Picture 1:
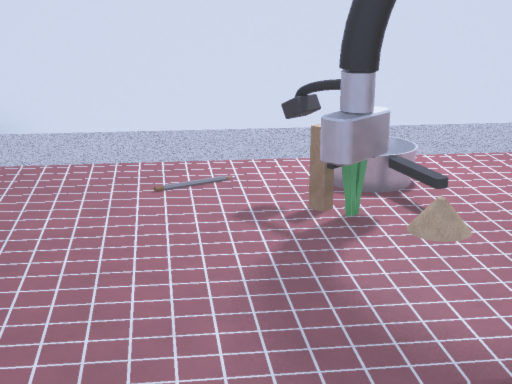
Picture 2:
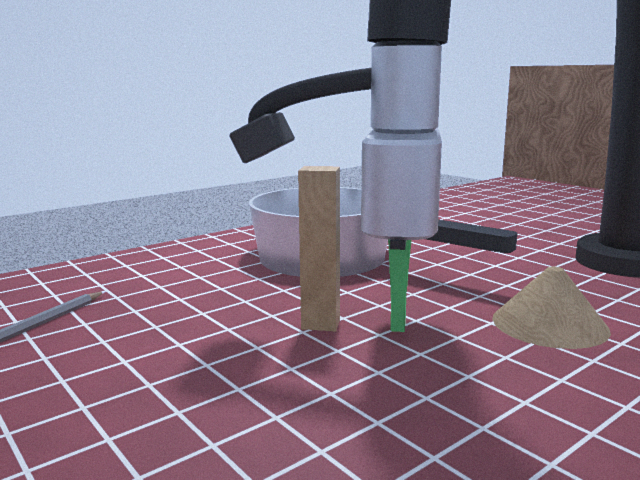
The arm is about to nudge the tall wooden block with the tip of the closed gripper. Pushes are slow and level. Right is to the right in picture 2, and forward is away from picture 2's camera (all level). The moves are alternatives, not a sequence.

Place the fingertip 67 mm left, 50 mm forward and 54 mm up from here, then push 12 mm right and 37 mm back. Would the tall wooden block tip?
Yes.

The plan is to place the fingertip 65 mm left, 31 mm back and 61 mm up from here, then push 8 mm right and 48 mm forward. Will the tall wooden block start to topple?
Yes

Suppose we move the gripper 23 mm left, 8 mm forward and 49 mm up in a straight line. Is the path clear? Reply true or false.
true

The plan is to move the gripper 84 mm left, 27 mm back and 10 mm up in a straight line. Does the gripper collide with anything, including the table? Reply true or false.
true
